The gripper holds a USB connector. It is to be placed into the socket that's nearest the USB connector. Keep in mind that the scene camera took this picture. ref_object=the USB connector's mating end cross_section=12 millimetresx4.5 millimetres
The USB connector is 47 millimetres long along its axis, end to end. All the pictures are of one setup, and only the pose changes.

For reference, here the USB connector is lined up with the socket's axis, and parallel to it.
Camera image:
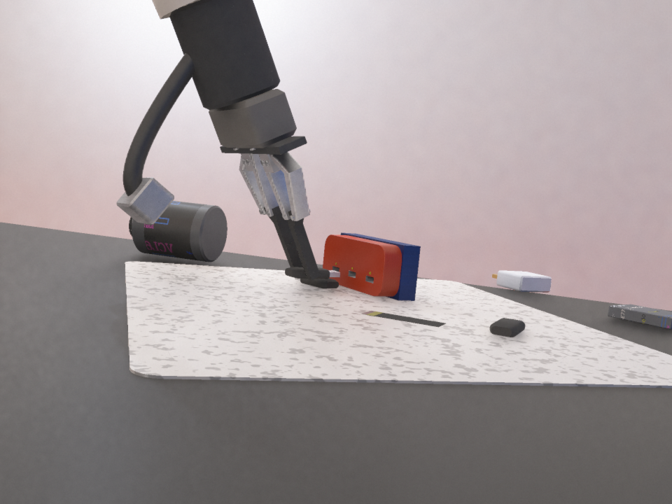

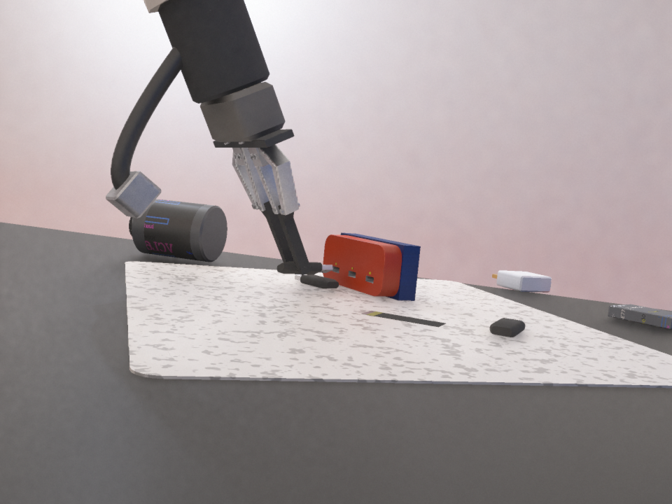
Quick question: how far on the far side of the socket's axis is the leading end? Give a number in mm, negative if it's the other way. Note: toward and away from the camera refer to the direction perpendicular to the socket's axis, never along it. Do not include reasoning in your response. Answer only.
-0.5

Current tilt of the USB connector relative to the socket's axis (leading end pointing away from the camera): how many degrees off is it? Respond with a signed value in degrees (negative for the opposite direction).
0.0

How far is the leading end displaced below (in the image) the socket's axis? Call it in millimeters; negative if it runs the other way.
-4.1
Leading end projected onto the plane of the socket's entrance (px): [352, 269]
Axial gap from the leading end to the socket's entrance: 23.6 mm

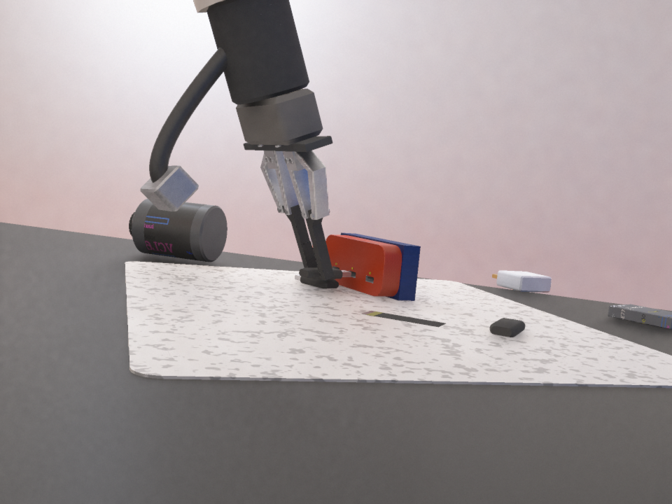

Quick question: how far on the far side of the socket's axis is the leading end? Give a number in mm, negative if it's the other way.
3.7

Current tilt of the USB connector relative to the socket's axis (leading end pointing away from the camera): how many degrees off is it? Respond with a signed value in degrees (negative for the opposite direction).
7.2

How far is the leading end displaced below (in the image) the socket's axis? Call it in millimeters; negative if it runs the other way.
-0.6
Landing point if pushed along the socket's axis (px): [349, 273]
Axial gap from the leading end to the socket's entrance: 2.8 mm
